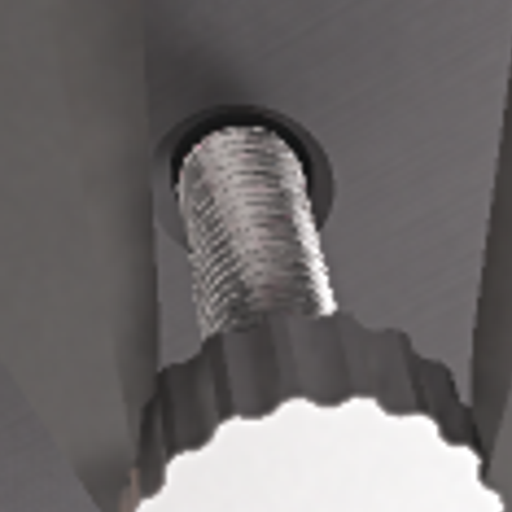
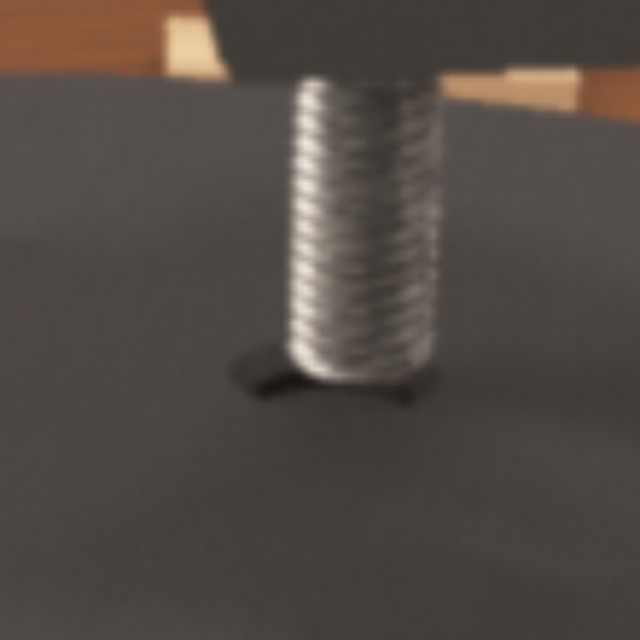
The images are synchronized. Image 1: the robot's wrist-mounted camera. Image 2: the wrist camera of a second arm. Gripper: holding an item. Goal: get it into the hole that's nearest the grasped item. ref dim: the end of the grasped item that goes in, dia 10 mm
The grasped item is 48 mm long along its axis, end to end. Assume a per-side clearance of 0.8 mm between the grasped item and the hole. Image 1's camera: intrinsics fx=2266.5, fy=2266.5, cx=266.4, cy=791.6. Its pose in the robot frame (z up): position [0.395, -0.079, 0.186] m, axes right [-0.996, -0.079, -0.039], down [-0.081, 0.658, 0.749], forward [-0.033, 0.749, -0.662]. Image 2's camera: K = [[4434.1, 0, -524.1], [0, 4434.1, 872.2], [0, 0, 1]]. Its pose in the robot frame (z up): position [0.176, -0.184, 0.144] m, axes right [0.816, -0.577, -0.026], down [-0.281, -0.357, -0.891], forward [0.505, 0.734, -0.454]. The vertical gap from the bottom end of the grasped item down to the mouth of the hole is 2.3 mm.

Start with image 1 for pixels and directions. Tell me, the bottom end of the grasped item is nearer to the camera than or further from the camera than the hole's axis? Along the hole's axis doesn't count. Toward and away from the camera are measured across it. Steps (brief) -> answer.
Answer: Image 1: tip at (239, 181), hole at (240, 187)
Image 2: tip at (360, 351), hole at (335, 375)
Let g be the gap along the axis, d the offset away from image 1's camera, and s the offset to the right in image 1
s ≈ -0.1 mm
In image 1 it looks -0.5 mm out along the axis: 0.55 g + 0.83 d = -0.5
In image 2 it looks 1.7 mm out along the axis: 0.94 g + 0.24 d - 0.25 s = 1.7
Solving: g = 2.3 mm, d = -2.1 mm
Answer: Nearer
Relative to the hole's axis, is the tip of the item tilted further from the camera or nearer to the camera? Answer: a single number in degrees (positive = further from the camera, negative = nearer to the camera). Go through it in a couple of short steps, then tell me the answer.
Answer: If it were straight, the item would be seen about 34° from end-on
It's seen about 29° from end-on
Its rear end leans 34 - 29 = 5° nearer to the camera, so its tip points further from the camera
Answer: 5
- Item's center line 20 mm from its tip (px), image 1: (267, 318)
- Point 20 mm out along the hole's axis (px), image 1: (227, 343)
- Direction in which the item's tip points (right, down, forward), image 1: [-0.11, -0.69, 0.72]
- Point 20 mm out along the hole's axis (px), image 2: (353, 102)
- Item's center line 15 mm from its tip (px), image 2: (367, 160)
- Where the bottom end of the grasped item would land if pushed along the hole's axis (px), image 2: (358, 382)
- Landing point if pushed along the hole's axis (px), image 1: (240, 164)
